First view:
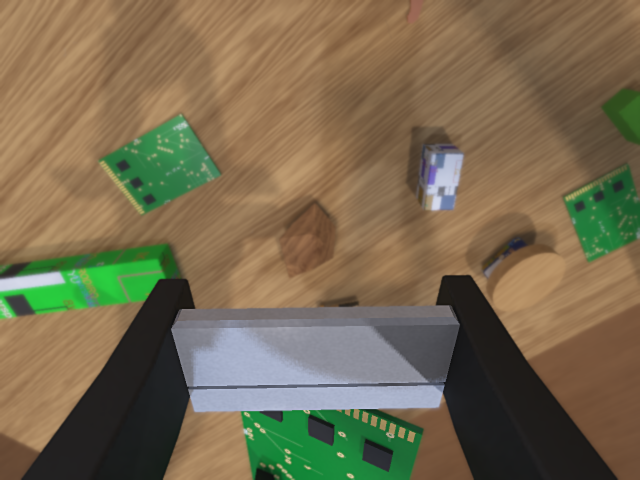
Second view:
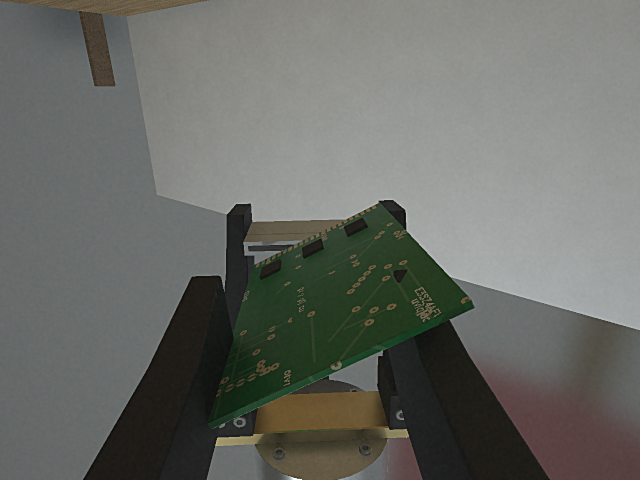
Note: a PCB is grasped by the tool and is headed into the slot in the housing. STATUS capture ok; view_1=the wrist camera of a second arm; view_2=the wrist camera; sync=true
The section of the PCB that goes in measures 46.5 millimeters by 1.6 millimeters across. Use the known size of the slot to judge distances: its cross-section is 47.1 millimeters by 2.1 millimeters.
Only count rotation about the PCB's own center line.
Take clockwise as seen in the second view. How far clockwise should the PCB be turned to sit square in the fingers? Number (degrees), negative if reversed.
26
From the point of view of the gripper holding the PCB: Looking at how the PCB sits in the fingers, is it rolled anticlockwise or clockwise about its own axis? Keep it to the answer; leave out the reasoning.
anticlockwise
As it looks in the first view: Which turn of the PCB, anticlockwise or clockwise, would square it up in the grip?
anticlockwise
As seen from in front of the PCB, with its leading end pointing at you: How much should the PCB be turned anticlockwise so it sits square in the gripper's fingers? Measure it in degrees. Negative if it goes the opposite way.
26
